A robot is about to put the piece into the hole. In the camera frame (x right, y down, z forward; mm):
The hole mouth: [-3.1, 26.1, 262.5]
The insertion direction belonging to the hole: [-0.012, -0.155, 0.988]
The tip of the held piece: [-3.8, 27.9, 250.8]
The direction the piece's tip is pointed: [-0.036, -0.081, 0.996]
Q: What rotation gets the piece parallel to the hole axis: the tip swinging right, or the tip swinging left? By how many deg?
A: right, 1°
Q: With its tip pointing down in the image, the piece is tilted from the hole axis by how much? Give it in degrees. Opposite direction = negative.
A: 4
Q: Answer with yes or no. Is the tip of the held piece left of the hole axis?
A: yes
